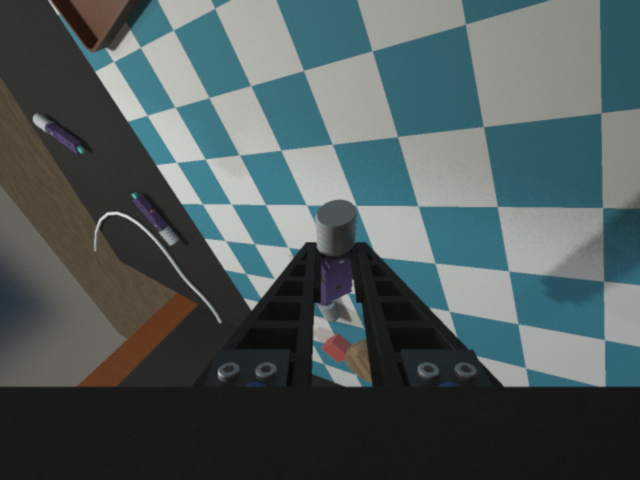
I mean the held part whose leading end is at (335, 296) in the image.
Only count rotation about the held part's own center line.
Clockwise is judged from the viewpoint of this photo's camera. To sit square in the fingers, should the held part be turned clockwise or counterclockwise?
Clockwise
